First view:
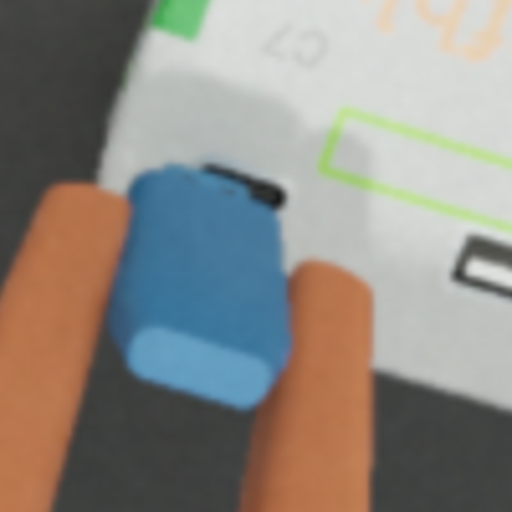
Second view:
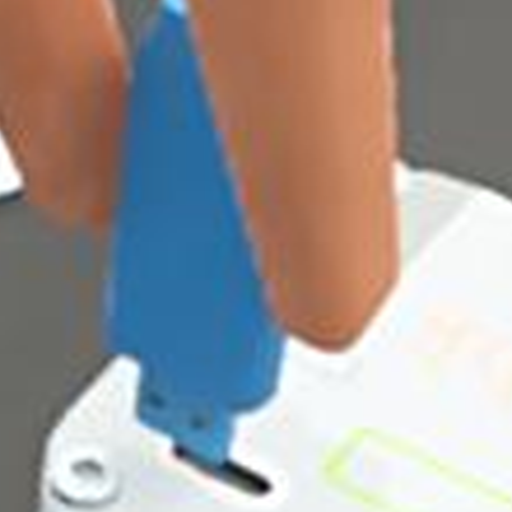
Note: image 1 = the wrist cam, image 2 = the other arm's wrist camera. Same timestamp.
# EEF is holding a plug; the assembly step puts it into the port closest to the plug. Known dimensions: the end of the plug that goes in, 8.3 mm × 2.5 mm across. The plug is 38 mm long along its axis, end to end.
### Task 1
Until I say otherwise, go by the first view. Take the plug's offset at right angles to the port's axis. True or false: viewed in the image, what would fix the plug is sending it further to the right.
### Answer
True
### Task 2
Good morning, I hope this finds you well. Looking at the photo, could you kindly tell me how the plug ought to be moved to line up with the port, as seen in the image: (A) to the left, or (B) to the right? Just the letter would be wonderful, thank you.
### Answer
B
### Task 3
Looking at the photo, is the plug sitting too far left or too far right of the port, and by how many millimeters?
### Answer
Too far left, 3 mm
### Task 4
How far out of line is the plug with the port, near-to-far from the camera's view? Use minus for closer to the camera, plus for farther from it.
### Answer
-1 mm
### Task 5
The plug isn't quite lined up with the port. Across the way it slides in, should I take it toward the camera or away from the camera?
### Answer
away
